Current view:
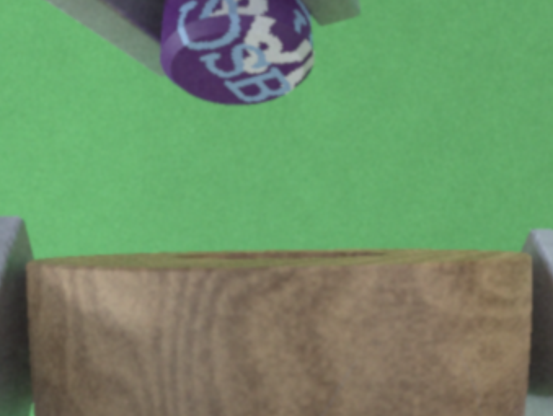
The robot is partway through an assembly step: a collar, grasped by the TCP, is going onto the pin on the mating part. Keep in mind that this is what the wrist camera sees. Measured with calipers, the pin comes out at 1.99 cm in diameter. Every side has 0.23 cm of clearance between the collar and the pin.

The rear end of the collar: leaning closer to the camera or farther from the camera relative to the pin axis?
Farther
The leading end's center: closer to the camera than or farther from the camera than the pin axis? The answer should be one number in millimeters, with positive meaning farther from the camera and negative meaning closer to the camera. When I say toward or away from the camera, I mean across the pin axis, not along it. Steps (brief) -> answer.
Leading end at (279, 254), pin at (237, 71)
Gap along the axis ≈ 24.1 mm
Pushed straight on, it lands at (274, 77)
Its miss has a component of 6.7 px farther from the camera
Scale that way ≈ 4.3 px/mm
Offset = 6.7 / 4.3 = 1.6 mm
Final answer: 1.6
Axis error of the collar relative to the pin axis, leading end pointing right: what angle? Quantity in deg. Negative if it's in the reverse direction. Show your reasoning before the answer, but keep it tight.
Leading end at (279, 254)
10 mm back along its center line: (279, 341)
If it were straight, that would be at (279, 341)
The difference has a component of 1.2 px right
At about 8.82 px/mm, that's 1.2 / 8.82 = 0.1 mm
Its rear end leans asin(0.1 / 10) = 1° that way, so its leading end points left
Final answer: -1
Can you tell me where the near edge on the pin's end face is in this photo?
(234, 30)
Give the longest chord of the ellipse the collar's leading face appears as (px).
502 px
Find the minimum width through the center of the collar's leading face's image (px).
17 px
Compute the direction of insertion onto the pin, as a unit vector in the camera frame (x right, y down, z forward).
[0.03, -0.95, 0.30]
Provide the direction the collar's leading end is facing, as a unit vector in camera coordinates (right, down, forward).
[-0.02, -1.00, -0.02]
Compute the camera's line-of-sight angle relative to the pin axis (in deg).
55°
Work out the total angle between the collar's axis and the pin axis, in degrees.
19°
